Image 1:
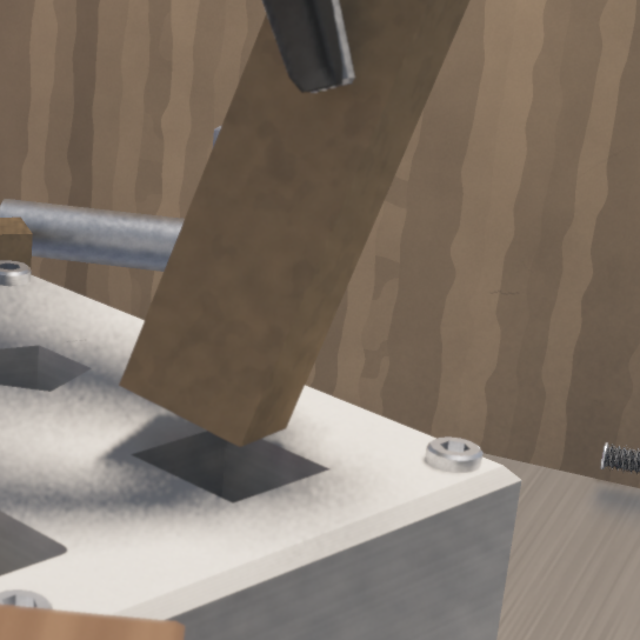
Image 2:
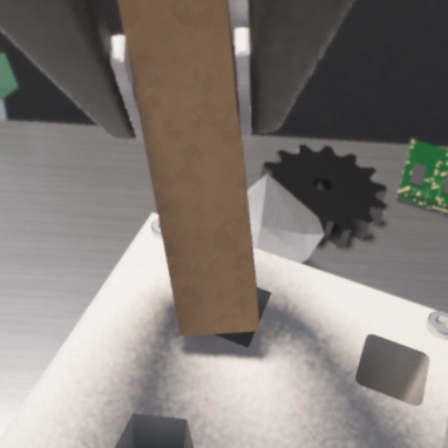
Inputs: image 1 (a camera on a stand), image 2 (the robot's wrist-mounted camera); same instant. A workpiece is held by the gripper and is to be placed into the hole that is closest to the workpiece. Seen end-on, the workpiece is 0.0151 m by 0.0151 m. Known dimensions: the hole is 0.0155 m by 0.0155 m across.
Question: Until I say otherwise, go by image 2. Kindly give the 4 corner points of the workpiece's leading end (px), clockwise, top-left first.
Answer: (184,287), (256,282), (259,330), (180,336)
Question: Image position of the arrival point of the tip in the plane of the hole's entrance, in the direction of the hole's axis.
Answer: (217,322)
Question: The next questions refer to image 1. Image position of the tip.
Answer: (204,407)
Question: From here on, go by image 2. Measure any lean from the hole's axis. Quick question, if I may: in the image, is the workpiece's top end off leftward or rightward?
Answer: It is off 13° leftward.
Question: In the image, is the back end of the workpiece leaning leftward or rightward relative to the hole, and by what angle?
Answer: Leftward, 13°
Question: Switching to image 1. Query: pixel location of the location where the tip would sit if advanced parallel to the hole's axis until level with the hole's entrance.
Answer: (200,448)
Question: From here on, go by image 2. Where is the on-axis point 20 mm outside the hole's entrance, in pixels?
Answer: (236,241)
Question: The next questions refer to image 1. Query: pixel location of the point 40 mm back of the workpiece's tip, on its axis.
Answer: (346,62)
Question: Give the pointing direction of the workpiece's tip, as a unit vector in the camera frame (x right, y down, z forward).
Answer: [-0.35, 0.89, 0.29]
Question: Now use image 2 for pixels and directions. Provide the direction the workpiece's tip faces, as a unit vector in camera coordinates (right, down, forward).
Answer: [0.13, 0.85, 0.51]
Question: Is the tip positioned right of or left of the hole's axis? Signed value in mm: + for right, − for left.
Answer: -1
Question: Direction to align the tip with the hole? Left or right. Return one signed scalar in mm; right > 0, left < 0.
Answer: 1
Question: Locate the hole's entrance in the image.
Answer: (225,306)
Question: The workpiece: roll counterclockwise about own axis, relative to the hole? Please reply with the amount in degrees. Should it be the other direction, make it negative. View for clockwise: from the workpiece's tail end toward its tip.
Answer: 21
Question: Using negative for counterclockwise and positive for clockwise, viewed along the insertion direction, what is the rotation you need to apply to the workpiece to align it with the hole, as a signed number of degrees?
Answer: +21°
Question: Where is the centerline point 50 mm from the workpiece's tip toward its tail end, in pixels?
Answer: (185,64)
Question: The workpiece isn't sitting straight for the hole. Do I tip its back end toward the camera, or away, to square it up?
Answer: Toward
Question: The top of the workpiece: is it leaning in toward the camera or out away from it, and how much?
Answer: Out away from the camera, 12 degrees
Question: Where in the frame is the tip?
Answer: (220,307)
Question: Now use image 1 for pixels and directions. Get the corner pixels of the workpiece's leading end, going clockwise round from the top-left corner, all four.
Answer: (118,385), (171,371), (286,428), (240,447)
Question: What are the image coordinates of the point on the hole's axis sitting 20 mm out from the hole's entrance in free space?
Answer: (247,287)
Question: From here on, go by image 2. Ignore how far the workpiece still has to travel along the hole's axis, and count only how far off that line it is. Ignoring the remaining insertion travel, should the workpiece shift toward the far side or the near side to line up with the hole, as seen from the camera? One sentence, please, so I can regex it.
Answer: It should shift toward the far side.
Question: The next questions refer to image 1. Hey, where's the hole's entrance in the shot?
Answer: (230,461)
